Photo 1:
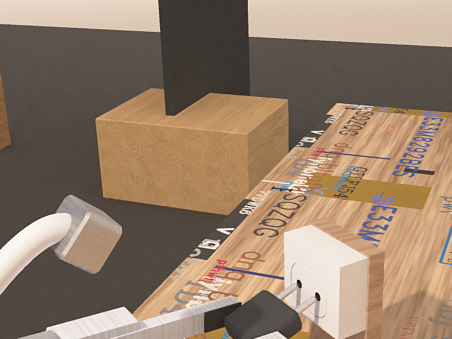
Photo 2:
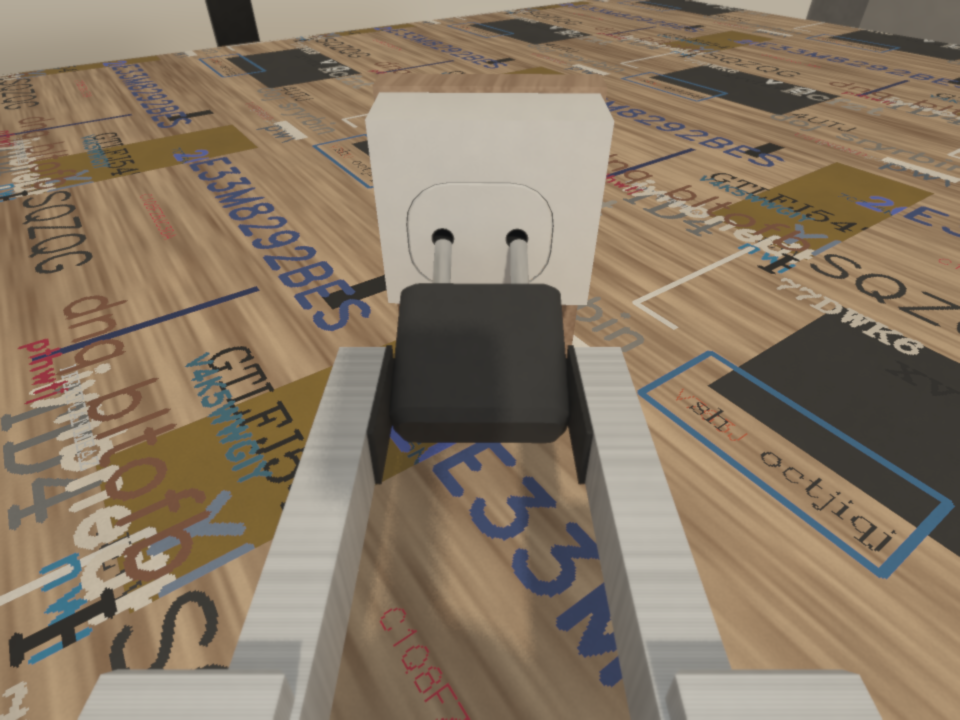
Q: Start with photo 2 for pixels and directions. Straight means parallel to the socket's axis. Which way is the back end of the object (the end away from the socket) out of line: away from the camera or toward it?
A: Away from the camera
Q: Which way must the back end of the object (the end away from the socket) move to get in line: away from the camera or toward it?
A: Toward it
